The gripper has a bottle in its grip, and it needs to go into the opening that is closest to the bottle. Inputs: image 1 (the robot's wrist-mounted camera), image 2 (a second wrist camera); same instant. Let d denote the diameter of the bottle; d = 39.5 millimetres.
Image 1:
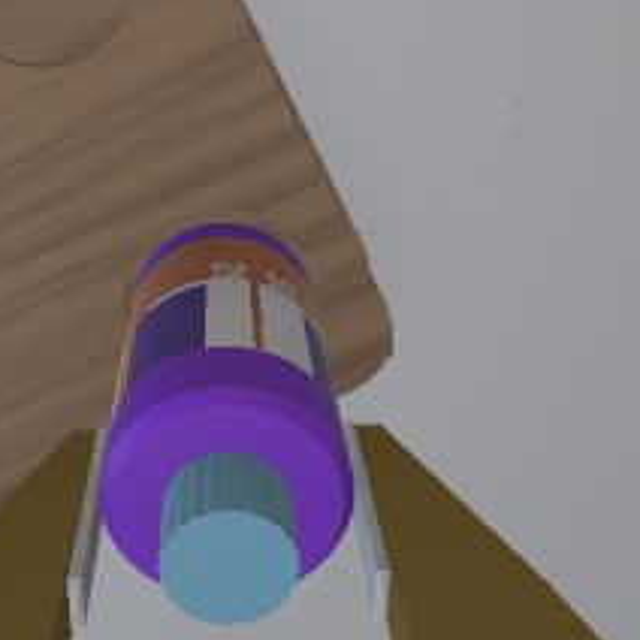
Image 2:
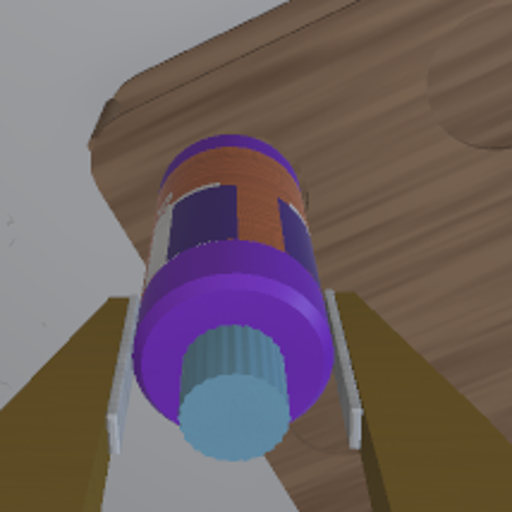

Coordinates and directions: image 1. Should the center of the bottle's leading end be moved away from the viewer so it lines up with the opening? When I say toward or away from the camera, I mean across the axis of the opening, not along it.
no
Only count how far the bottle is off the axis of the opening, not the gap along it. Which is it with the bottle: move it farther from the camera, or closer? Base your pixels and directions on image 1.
Move it closer to the camera, 1.9 mm.
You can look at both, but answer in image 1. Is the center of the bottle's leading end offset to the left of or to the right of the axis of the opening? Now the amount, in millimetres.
1.5 mm right
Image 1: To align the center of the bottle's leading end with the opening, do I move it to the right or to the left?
left
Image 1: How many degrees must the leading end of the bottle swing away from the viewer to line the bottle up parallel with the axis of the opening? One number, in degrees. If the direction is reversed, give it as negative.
-1
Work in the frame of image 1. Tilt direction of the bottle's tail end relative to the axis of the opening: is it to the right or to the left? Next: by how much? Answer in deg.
0 deg
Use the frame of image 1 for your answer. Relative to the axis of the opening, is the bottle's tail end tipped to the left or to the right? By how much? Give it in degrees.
0 deg
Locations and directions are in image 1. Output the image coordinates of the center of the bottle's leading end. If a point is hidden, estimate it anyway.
(223, 300)
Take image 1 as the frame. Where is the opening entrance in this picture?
(216, 292)
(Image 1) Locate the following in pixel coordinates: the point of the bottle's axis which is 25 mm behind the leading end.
(224, 362)
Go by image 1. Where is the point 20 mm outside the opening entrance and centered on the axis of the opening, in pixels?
(216, 340)
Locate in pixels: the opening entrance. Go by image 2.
(235, 200)
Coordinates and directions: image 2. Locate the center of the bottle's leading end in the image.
(229, 195)
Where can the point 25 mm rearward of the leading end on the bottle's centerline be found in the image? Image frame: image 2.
(230, 247)
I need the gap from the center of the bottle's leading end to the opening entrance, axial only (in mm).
0.3
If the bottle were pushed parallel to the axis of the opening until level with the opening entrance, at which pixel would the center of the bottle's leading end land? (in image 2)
(229, 194)
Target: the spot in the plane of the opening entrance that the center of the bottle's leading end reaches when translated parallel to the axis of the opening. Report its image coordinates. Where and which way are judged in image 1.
(223, 299)
